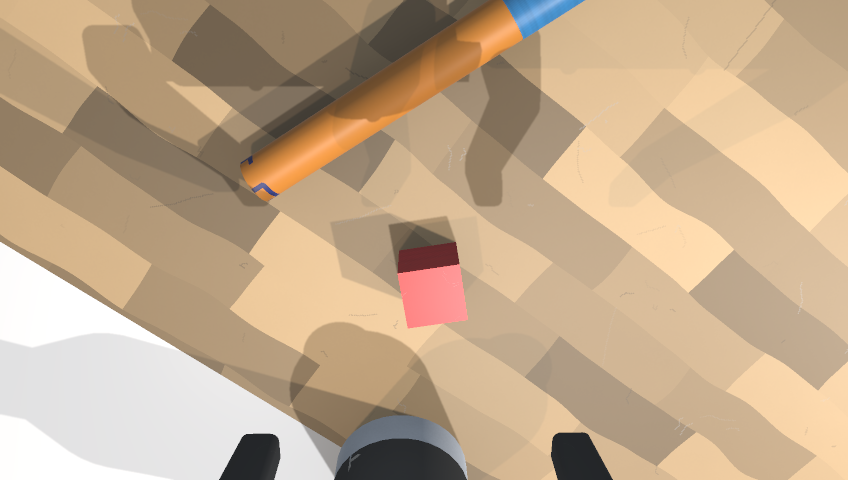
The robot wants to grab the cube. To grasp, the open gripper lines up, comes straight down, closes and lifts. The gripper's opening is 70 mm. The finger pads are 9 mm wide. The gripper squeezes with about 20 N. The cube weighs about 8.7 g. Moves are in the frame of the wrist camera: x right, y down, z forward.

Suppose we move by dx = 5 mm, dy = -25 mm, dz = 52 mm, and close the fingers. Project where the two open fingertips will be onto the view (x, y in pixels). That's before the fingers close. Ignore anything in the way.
(329, 323) and (537, 323)

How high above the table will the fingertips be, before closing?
29 mm

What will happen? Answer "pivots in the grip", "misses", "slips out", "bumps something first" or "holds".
misses

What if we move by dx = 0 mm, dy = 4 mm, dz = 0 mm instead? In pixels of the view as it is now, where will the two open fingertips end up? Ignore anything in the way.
(279, 463) and (551, 462)

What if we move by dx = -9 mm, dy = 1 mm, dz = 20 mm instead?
(261, 432) and (505, 430)

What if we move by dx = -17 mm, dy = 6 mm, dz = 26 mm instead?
(242, 442) and (478, 441)

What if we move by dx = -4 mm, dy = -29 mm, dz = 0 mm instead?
(263, 337) and (535, 336)

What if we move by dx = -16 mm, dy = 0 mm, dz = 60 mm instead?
(271, 394) and (473, 393)

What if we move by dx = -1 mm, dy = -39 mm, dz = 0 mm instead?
(277, 296) and (549, 295)
